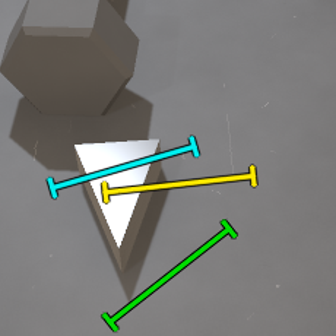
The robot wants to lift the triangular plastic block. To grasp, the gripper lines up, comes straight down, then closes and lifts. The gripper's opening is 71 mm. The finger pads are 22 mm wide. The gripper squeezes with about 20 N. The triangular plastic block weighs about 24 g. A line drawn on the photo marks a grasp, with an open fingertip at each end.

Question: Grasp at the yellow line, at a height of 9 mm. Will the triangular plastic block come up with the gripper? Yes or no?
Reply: No
